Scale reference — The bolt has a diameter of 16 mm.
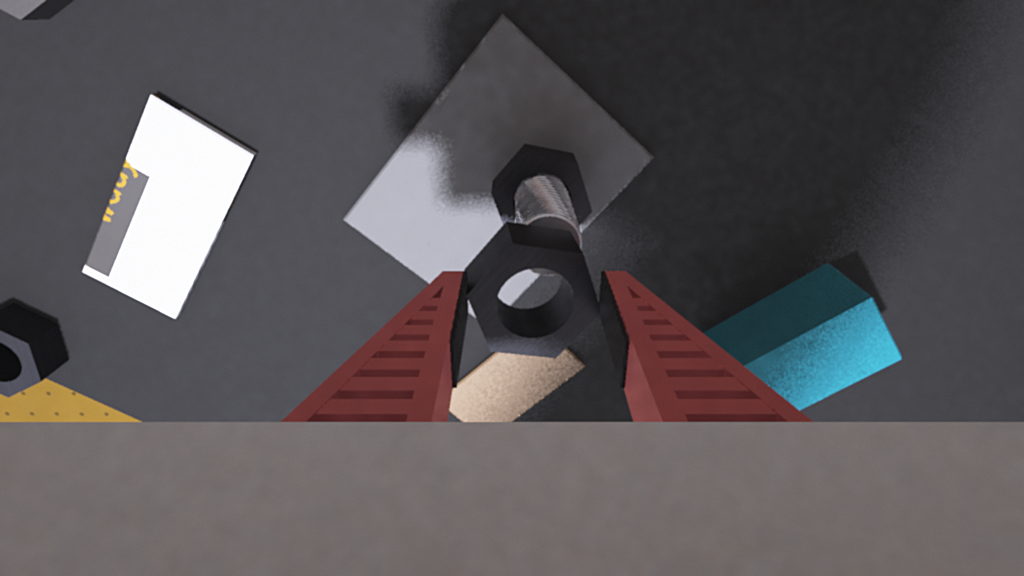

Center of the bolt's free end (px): (548, 246)
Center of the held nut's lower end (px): (526, 277)
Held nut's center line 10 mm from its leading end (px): (533, 296)
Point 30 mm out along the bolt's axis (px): (558, 305)
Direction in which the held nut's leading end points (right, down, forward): [-0.11, -0.43, 0.89]
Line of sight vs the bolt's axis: 22°
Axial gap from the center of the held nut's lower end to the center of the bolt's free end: 1.8 mm
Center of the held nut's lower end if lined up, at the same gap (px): (549, 249)

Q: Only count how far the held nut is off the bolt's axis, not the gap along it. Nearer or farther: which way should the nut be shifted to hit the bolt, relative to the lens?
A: Nearer

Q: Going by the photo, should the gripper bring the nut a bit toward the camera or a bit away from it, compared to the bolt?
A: A bit toward the camera, 6.4 mm.

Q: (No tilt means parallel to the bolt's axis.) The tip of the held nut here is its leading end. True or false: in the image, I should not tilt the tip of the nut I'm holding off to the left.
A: True

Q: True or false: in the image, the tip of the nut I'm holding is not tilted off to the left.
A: False
